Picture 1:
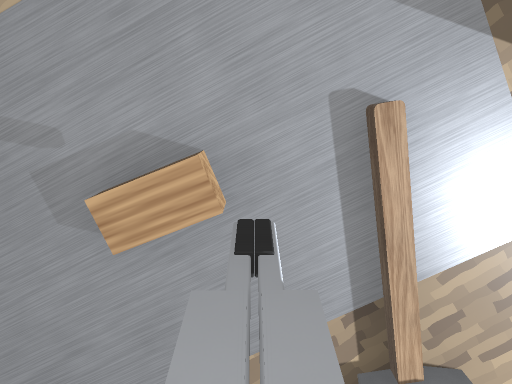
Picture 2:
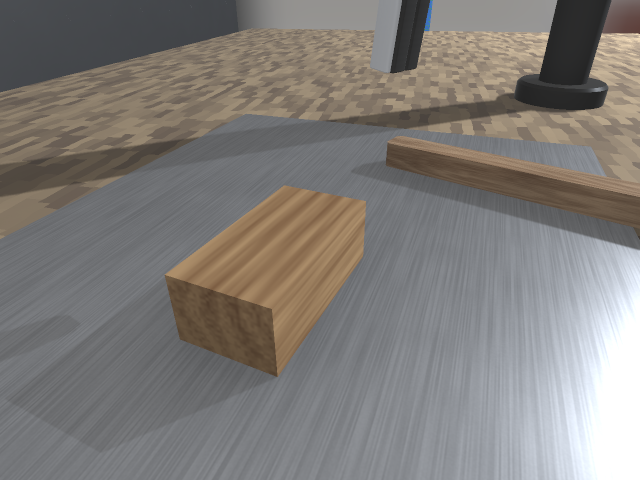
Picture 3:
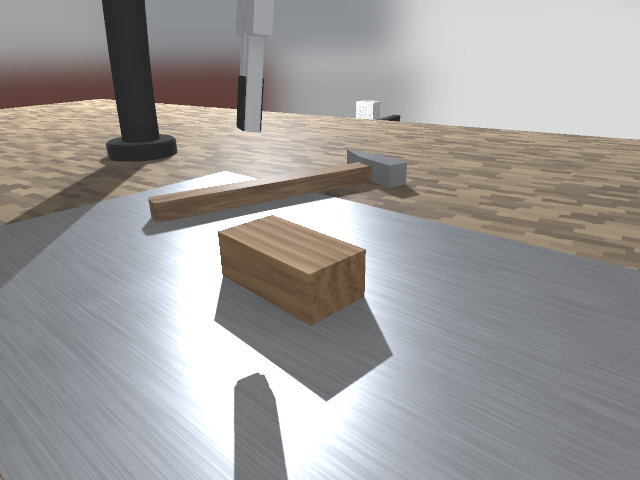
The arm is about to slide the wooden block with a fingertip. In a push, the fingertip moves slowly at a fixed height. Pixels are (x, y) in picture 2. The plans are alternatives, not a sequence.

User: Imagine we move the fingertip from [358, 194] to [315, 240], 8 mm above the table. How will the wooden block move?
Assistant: It slides along with almost no turn.

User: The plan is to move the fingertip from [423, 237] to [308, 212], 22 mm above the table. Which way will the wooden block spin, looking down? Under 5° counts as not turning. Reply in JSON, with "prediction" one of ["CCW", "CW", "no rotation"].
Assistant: {"prediction": "CCW"}

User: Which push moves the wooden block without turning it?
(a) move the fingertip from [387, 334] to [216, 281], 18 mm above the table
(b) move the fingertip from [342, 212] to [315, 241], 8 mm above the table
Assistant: (b)
